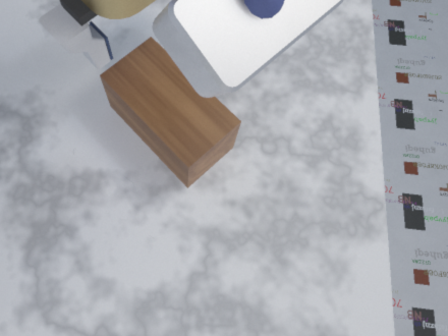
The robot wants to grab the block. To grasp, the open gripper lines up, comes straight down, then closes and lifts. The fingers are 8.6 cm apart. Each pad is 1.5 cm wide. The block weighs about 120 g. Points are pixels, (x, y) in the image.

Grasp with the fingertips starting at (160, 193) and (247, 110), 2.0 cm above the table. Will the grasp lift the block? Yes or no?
Yes
